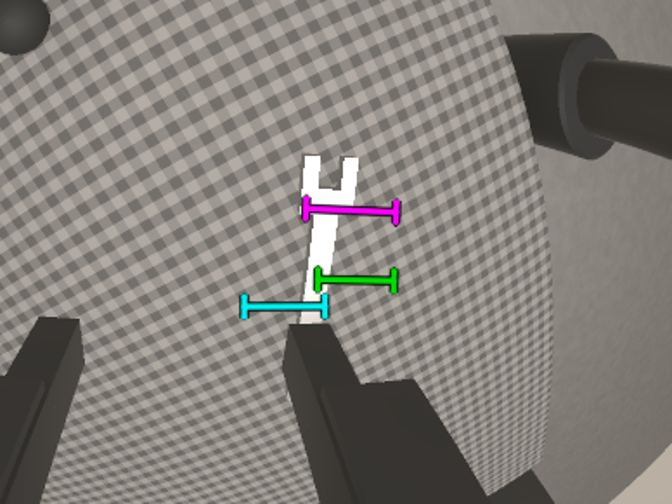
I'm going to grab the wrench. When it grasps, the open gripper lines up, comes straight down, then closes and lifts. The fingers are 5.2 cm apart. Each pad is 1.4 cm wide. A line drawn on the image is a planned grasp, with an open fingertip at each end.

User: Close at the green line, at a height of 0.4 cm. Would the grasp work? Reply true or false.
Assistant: false
